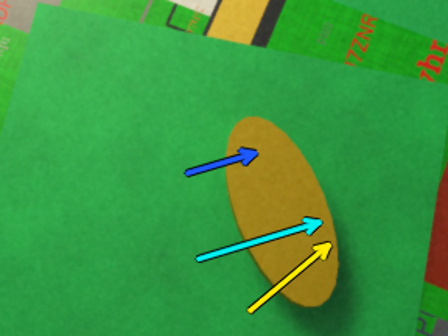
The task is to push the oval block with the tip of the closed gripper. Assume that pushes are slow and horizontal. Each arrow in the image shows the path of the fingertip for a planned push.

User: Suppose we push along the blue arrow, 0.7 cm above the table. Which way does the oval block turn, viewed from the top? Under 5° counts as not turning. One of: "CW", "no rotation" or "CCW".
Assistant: CW
